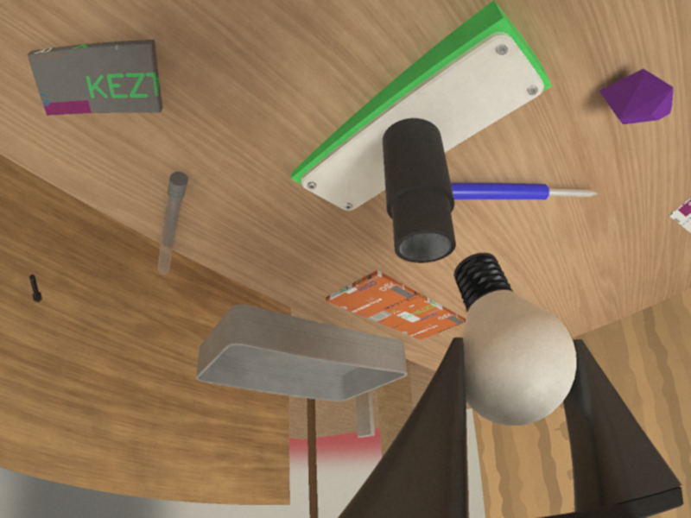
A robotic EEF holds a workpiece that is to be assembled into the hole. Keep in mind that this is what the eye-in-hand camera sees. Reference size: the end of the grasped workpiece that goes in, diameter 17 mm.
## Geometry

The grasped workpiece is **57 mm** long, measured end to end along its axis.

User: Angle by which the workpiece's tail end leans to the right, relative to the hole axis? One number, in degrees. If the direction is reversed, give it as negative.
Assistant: +12

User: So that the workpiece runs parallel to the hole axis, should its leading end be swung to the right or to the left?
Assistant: Right

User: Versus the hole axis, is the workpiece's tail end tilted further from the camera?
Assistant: No

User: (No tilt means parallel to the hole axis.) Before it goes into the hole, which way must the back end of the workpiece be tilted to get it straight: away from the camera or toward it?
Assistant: The back end must be tilted 10° away from the camera.

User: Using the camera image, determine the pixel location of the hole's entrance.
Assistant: [425, 247]

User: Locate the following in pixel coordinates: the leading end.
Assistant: [475, 267]

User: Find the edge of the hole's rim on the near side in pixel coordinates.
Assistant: [421, 233]

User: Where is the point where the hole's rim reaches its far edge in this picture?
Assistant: [428, 260]

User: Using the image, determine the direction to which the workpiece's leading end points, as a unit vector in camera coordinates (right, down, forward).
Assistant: [-0.13, -0.72, 0.68]

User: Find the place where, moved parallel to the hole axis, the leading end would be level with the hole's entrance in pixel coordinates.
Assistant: [471, 247]

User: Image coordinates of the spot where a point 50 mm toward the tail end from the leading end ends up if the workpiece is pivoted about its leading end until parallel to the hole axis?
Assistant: [492, 413]
